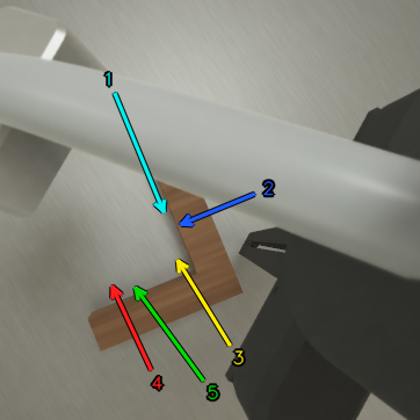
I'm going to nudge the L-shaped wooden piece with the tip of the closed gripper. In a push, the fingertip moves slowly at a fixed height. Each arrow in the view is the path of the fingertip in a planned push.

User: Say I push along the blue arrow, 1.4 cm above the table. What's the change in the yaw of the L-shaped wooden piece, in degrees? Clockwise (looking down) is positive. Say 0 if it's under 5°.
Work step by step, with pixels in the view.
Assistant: The push goes from [253, 194] to [181, 224].
In the view, it goes mostly left.
The center of mass is at [174, 255].
The push's line passes above the center of mass.
Pushing left, above the center of mass, turns it counterclockwise.
Answer: -12
